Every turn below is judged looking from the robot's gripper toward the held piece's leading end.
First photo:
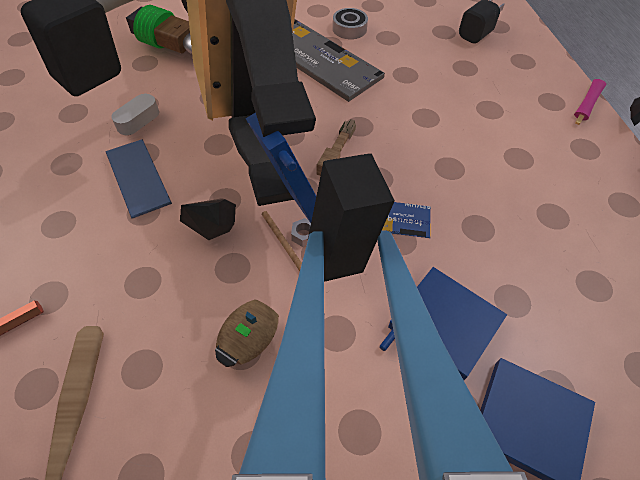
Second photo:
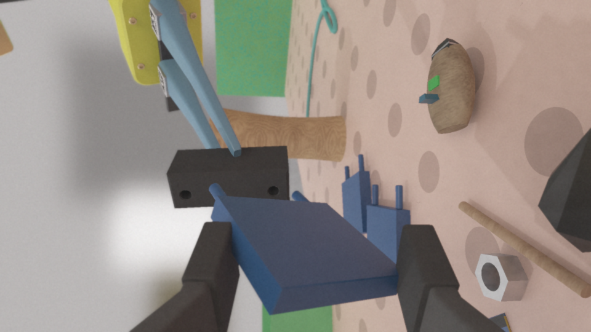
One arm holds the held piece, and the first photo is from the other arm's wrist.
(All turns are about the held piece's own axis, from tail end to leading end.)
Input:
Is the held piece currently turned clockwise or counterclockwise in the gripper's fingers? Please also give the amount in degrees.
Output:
clockwise, 23.5 degrees
